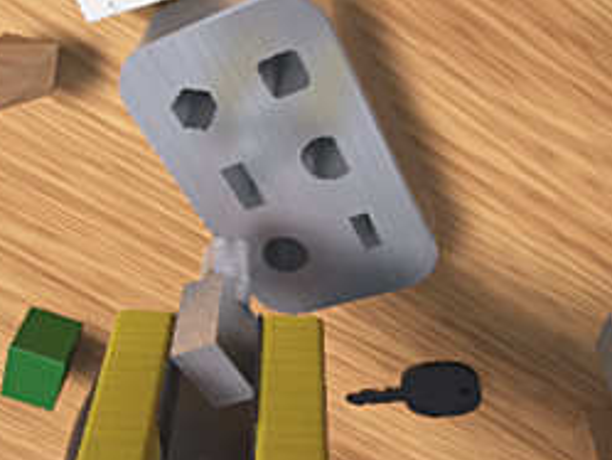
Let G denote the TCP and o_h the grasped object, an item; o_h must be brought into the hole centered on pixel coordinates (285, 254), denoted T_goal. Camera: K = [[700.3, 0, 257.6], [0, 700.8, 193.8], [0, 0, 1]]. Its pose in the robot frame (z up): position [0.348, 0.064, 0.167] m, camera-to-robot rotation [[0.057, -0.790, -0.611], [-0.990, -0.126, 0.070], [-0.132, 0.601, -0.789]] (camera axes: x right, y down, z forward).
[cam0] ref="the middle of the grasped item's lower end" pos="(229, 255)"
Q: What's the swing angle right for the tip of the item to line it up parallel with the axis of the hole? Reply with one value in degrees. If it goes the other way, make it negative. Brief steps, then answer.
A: Tip at (229, 255)
30 mm back along its center line: (218, 351)
If it were straight, that would be at (205, 350)
The difference has a component of 12.5 px right
At about 4.76 px/mm, that's 12.5 / 4.76 = 2.6 mm
Its rear end leans asin(2.6 / 30) = 5° that way, so its tip points left
Answer: 5

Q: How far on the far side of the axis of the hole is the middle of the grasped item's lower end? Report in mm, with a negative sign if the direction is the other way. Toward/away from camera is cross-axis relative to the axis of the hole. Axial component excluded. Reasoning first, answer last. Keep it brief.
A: Tip at (229, 255), hole at (285, 254)
Gap along the axis ≈ 16.9 mm
Pushed straight in, it lands at (239, 211)
Its miss has a component of 33.3 px to the near side
Scale that way ≈ 2.82 px/mm
Offset = 33.3 / 2.82 = 11.8 mm
Answer: -11.8

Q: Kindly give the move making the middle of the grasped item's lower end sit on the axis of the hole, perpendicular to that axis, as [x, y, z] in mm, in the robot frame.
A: [-12.9, -13.2, 0.0]

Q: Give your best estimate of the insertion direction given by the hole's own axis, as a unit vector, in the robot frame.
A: [0.00, 0.00, -1.00]

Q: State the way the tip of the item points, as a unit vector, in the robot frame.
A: [-0.01, 0.09, -1.00]

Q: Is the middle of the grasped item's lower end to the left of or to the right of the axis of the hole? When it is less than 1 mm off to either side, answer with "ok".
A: Left
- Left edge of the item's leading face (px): (205, 251)
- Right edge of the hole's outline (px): (308, 259)
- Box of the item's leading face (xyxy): [205, 236, 252, 272]
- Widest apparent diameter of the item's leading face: 48 px
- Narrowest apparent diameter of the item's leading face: 36 px
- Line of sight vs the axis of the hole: 42°
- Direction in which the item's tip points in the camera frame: [0.04, -0.60, 0.80]
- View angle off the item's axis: 42°
